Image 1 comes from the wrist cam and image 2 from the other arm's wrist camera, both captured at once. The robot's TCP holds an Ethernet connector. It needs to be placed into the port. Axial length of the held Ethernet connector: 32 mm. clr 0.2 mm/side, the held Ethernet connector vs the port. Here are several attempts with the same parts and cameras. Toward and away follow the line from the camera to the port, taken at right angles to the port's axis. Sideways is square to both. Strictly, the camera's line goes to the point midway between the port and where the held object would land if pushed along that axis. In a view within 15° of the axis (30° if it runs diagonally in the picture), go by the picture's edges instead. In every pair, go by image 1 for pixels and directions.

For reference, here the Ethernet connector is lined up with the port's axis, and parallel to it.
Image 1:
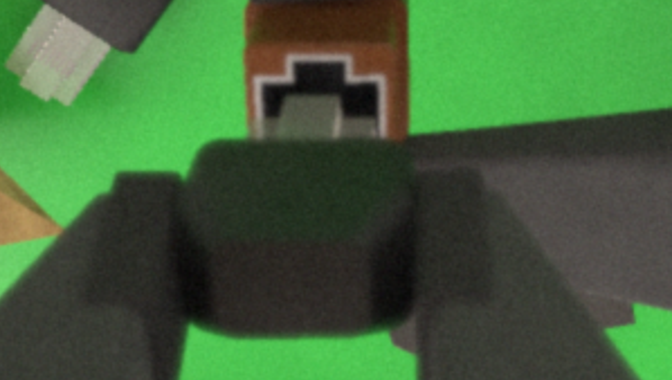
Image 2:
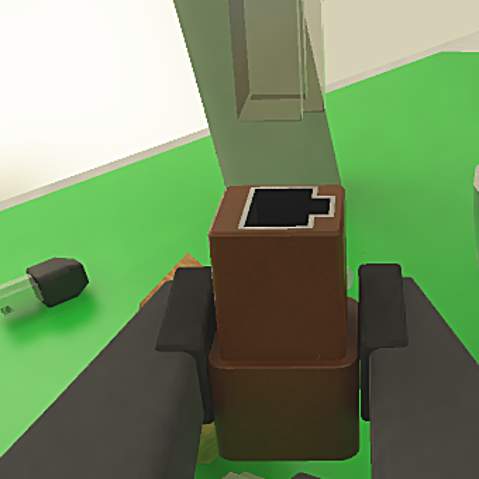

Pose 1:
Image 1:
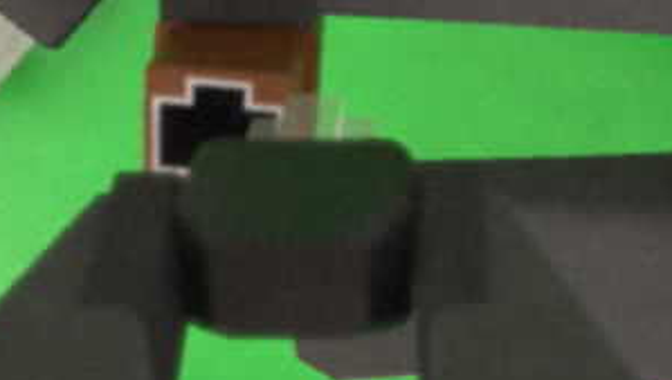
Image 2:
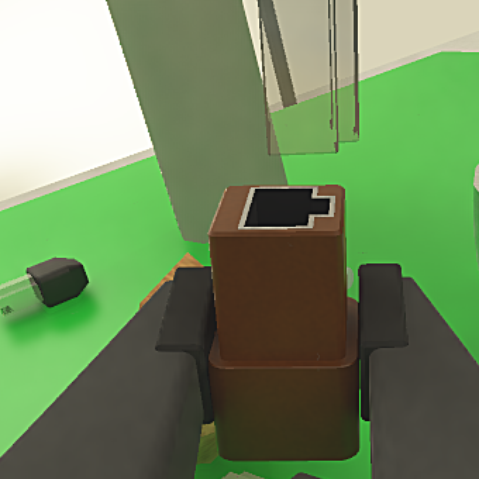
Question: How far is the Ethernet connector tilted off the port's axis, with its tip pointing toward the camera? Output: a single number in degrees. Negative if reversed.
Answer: 0.3

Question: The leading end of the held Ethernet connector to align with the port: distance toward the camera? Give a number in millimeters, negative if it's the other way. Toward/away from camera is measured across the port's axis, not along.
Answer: -5.7

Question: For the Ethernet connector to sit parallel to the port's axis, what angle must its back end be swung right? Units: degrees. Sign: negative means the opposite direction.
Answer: 0.4
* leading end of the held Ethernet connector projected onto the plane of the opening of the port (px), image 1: [323, 114]

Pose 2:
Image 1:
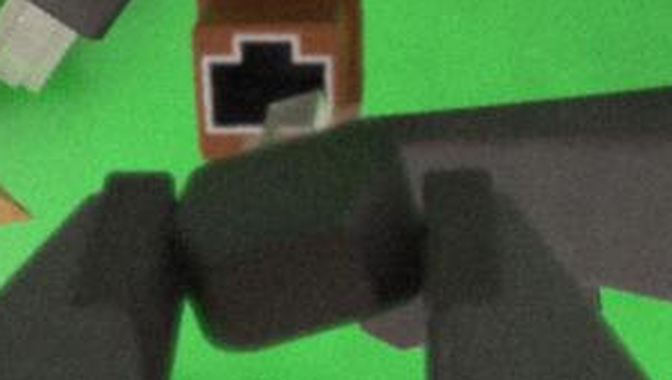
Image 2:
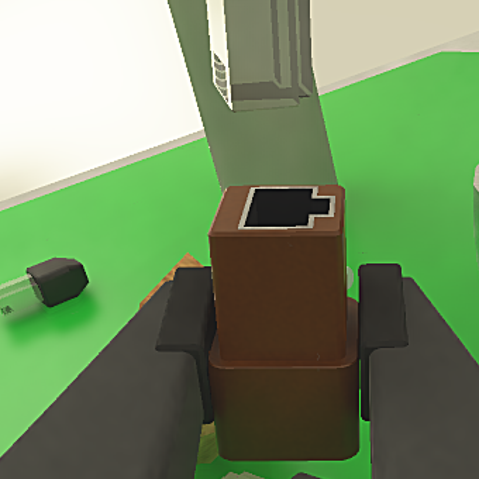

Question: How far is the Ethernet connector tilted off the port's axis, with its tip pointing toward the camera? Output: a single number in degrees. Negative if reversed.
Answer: 0.0

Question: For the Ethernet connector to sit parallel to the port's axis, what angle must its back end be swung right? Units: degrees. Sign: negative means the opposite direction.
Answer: 0.0
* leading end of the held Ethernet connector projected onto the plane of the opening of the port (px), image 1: [321, 107]

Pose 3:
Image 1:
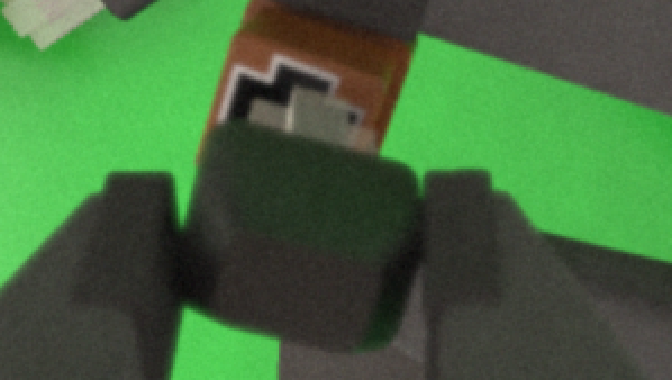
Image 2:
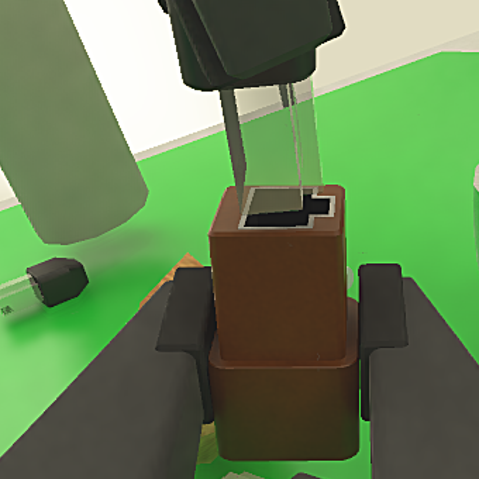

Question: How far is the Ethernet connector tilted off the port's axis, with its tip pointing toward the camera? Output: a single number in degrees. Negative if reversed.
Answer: 2.0

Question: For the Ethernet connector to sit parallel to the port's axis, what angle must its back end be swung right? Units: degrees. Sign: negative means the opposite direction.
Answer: -8.5
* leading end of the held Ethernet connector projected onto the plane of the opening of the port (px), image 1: [310, 138]
